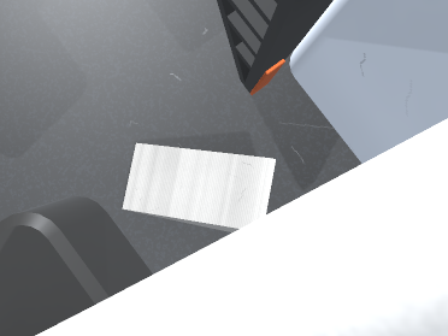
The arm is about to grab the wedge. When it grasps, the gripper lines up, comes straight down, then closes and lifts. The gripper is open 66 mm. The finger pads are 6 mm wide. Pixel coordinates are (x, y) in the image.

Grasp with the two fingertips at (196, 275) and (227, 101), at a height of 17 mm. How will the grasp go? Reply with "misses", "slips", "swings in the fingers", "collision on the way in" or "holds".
holds
